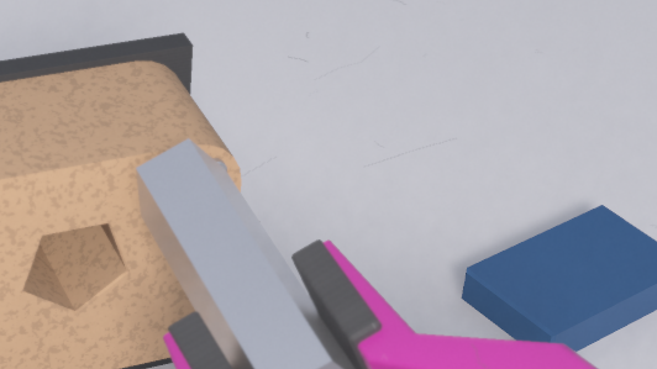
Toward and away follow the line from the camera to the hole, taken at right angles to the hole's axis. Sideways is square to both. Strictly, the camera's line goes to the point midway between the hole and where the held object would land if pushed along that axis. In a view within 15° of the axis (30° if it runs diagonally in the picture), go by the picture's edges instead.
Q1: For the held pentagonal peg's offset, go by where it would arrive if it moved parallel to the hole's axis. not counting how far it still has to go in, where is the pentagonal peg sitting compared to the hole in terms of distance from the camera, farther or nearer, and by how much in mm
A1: nearer, 7.2 mm
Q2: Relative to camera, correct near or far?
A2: Far
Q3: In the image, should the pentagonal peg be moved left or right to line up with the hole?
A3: Left
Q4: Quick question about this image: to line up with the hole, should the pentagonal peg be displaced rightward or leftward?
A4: It should be displaced leftward.
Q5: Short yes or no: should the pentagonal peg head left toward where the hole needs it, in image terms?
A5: Yes
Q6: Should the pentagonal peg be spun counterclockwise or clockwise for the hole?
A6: Clockwise
